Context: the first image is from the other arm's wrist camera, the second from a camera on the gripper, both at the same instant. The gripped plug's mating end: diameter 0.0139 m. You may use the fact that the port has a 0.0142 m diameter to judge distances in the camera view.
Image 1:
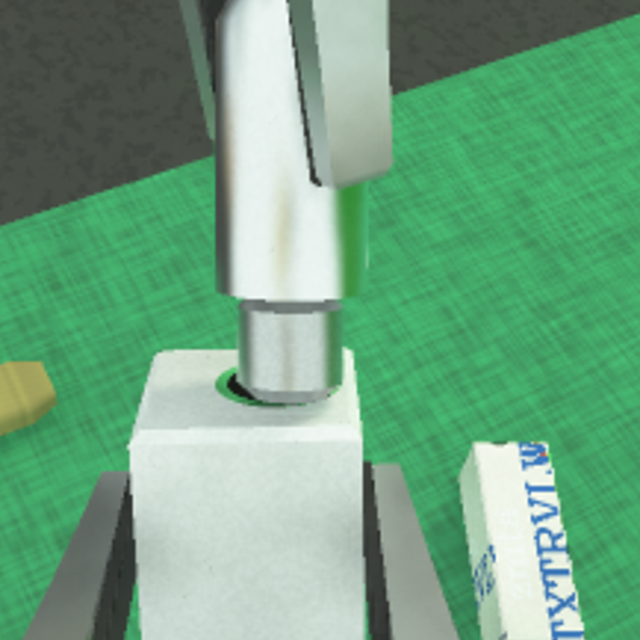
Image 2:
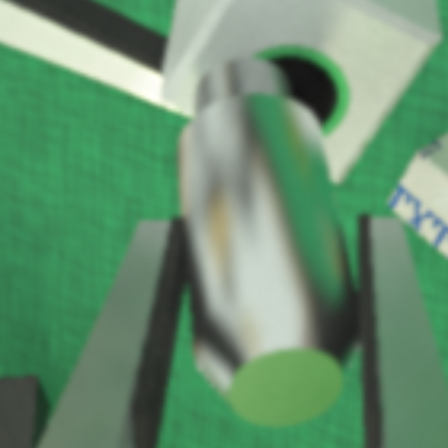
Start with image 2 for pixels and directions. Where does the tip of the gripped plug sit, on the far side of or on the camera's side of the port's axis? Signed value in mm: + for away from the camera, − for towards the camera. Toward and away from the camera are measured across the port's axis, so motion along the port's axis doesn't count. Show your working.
Image 2: leading end at (241, 87), port at (290, 96)
Image 1: leading end at (290, 395), port at (278, 382)
Let g be the gap along the axis, d the offset away from image 2's camera, and s the offset to the right in image 2
s ≈ -7.2 mm
In image 2 it looks -1.0 mm out along the axis: 0.53 g + 0.85 d + 0.03 s = -1.0
In image 1 it looks -1.8 mm out along the axis: 0.93 g + 0.15 d + 0.35 s = -1.8
Solving: g = 1.0 mm, d = -1.6 mm
Final answer: -1.6
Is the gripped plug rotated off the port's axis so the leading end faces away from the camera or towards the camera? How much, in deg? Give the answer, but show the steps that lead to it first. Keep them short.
Leading end at (241, 87)
50 mm back along its center line: (281, 355)
If it were straight, that would be at (217, 322)
The difference has a component of 35.1 px away from the camera
At about 6.82 px/mm, that's 35.1 / 6.82 = 5.1 mm
Its tail end leans asin(5.1 / 50) = 6° that way, so its leading end points towards the camera
Final answer: towards, 6°
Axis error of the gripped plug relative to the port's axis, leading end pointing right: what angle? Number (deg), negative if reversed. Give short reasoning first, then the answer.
Leading end at (241, 87)
50 mm back along its center line: (281, 355)
If it were straight, that would be at (217, 322)
The difference has a component of 65.8 px right
At about 8.84 px/mm, that's 65.8 / 8.84 = 7.4 mm
Its tail end leans asin(7.4 / 50) = 9° that way, so its leading end points left
Final answer: -9
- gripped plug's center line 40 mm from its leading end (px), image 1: (292, 86)
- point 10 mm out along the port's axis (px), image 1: (276, 312)
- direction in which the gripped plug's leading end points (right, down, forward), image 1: [-0.01, 0.99, 0.13]
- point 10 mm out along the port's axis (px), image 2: (288, 134)
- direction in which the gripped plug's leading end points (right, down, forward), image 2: [-0.17, -0.55, 0.82]
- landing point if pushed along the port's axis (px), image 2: (241, 84)
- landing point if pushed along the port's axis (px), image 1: (290, 402)
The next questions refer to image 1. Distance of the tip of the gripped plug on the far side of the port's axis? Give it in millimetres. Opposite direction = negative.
-7.2
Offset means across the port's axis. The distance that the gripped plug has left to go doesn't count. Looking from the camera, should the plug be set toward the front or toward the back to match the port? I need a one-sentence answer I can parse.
It should be set toward the back.
